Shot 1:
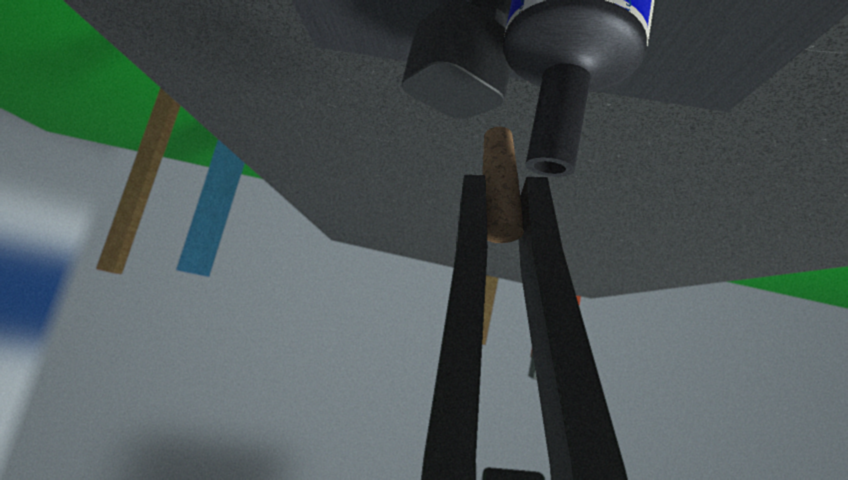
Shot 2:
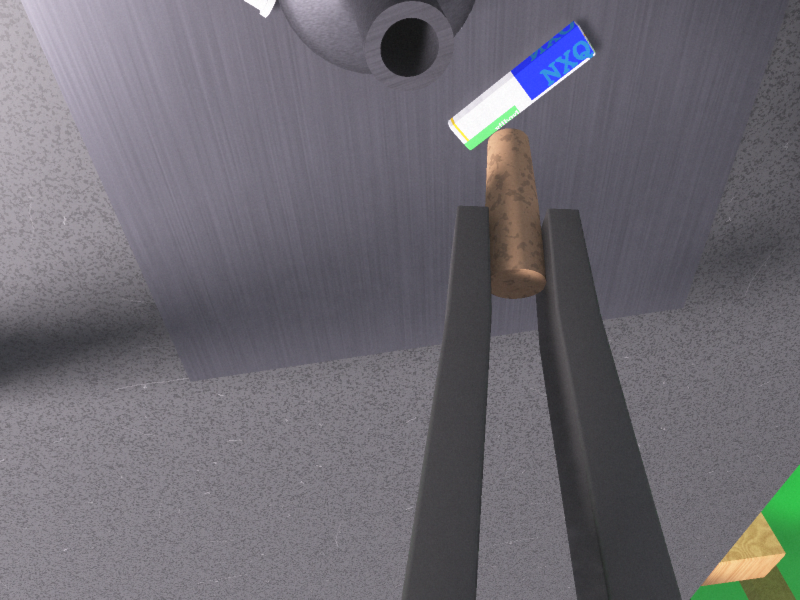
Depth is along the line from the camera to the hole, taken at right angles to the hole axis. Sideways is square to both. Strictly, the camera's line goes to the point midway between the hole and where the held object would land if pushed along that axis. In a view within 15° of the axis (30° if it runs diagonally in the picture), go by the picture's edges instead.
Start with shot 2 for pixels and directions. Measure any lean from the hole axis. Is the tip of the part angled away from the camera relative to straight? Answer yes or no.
no
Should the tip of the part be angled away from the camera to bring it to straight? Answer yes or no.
yes
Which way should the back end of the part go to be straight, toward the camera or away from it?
Toward the camera, by 12°.
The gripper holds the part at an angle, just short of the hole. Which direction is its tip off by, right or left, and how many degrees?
Right, 17 degrees
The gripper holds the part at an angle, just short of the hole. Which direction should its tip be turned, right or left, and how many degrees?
Left, 17 degrees
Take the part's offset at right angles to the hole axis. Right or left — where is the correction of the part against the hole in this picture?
Left
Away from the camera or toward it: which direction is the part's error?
Away from the camera.
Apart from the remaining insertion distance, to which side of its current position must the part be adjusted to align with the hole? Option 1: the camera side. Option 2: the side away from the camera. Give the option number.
1
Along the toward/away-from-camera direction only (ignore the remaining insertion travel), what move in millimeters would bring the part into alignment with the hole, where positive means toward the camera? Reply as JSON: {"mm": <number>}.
{"mm": 32.0}
